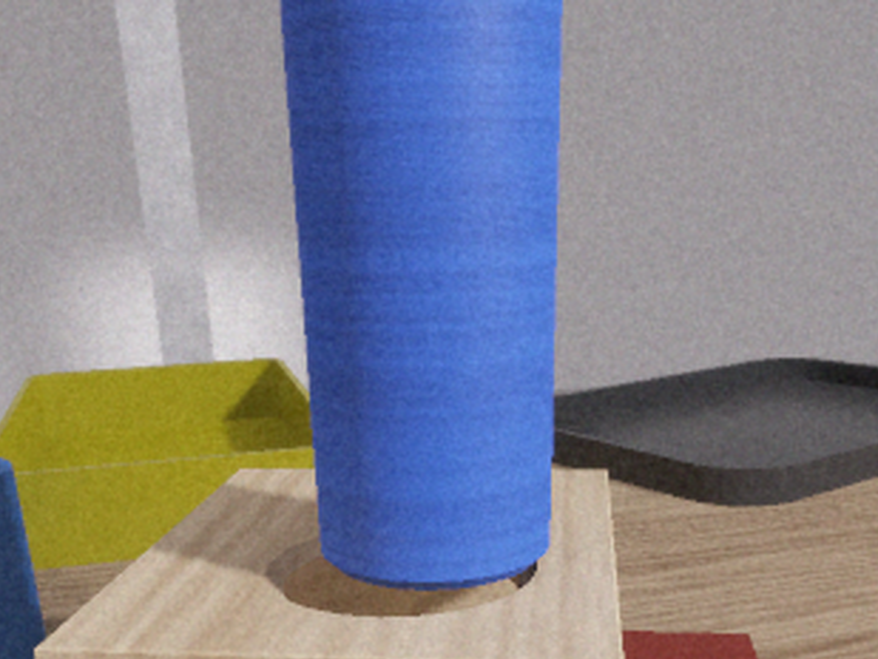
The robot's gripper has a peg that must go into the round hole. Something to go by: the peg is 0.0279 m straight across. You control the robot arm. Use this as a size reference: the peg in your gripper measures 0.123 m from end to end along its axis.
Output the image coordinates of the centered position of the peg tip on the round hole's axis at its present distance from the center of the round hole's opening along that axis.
(400, 553)

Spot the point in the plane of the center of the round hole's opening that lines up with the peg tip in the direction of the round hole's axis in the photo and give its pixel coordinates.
(435, 565)

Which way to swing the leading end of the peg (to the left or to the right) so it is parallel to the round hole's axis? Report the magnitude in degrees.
0°

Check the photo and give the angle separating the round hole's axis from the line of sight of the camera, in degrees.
71

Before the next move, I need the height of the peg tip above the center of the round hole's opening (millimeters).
2

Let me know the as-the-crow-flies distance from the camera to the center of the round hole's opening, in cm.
13.0 cm

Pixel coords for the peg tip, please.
(435, 554)

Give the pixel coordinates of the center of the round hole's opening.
(401, 565)

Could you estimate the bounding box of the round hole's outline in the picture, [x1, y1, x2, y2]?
[282, 529, 520, 610]
